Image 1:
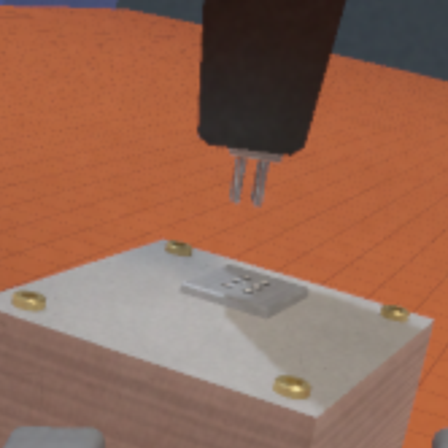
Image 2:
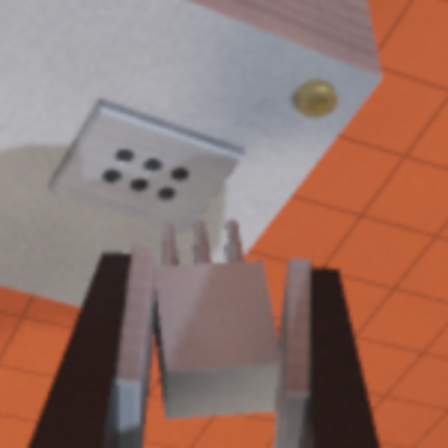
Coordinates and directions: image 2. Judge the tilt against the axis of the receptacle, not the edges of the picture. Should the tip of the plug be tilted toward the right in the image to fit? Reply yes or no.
yes
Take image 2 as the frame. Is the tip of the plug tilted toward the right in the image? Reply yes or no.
no
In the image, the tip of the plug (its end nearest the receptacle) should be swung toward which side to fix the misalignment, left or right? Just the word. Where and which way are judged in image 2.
right
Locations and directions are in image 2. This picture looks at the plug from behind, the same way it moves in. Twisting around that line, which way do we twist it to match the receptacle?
Clockwise.
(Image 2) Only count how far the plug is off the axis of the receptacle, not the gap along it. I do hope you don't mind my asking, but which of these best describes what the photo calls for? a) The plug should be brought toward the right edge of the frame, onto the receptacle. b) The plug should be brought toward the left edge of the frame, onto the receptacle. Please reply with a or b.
b
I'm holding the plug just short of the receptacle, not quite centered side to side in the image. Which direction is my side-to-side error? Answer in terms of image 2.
Rightward.
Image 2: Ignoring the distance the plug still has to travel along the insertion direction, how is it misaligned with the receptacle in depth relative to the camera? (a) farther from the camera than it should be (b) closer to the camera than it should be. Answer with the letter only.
b
